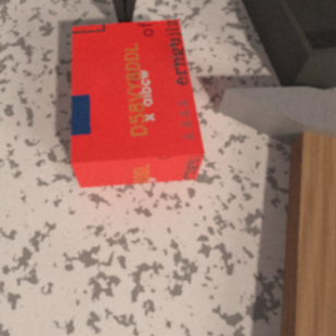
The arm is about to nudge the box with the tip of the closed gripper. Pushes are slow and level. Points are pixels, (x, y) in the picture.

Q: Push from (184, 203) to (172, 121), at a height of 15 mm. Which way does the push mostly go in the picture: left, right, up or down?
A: up

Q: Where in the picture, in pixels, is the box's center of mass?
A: (131, 100)

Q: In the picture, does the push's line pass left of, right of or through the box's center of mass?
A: Right of it

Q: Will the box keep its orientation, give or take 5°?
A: No
